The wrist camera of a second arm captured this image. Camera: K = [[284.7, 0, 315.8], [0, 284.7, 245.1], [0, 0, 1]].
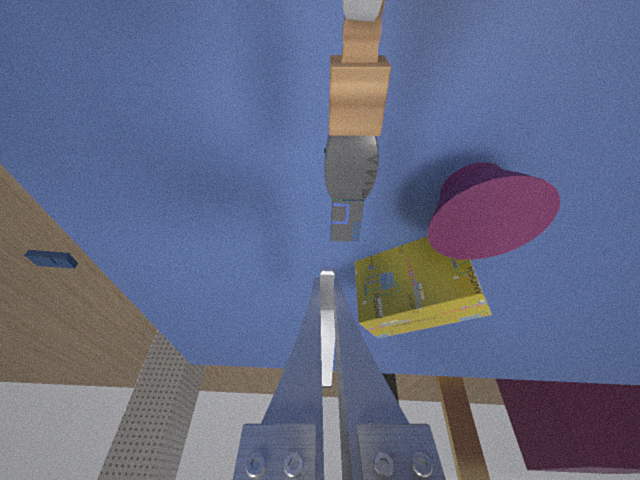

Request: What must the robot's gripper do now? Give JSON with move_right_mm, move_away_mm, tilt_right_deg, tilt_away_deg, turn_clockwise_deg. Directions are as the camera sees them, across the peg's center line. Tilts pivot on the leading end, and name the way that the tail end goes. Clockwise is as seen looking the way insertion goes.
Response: {"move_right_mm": -5.9, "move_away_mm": -1.1, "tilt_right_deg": 0, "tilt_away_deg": 0, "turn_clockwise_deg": 0}
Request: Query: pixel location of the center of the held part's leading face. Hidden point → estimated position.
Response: (344, 234)
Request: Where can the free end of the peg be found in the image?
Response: (327, 269)
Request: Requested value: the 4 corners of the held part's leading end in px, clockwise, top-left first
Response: (330, 227), (357, 227), (359, 242), (330, 241)
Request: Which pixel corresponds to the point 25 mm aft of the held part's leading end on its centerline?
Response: (349, 174)
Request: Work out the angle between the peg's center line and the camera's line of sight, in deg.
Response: 41
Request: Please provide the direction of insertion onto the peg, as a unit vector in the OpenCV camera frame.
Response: [0.01, 0.72, 0.69]
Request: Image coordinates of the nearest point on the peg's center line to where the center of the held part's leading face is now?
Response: (328, 235)
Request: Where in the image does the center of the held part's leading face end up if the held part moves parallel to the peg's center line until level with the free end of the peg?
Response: (341, 268)
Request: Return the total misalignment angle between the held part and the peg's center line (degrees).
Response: 0
